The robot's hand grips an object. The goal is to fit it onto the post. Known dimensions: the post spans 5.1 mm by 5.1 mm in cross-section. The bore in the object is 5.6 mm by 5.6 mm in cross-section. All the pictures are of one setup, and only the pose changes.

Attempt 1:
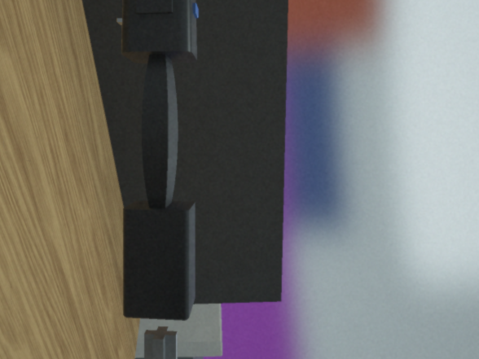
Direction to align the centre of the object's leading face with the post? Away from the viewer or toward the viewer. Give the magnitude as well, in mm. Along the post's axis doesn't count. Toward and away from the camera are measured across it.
0.0 mm

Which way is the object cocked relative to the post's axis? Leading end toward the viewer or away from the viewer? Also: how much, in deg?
0°

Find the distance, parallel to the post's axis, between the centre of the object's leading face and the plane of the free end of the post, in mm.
4.0 mm

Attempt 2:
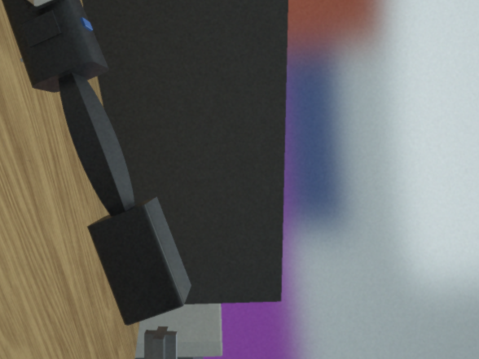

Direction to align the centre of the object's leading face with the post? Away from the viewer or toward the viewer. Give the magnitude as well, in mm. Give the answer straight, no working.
1.4 mm toward

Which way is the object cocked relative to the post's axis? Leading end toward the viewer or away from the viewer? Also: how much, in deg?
4° toward

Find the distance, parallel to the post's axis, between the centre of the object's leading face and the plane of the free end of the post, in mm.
3.9 mm
